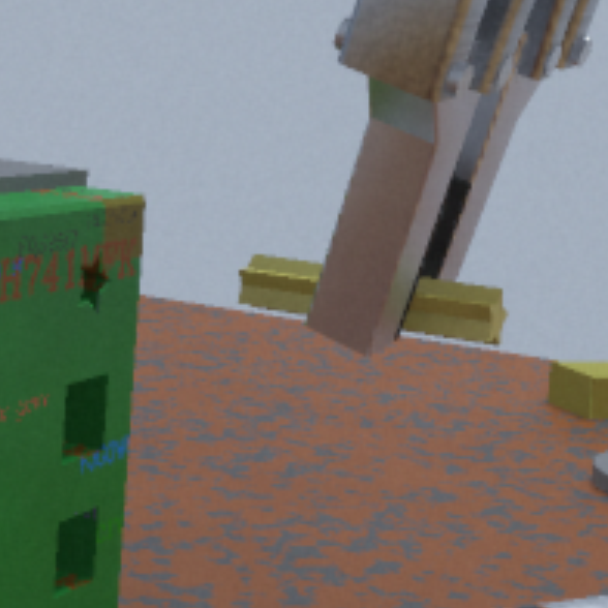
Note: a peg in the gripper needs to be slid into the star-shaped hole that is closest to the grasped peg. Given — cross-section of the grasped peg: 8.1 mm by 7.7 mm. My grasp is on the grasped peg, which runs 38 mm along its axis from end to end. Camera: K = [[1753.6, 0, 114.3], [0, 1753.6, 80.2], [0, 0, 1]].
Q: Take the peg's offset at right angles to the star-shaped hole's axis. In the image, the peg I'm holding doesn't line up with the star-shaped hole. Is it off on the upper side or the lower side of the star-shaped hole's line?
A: upper
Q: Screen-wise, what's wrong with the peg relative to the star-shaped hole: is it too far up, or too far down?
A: It's too far up on the screen.
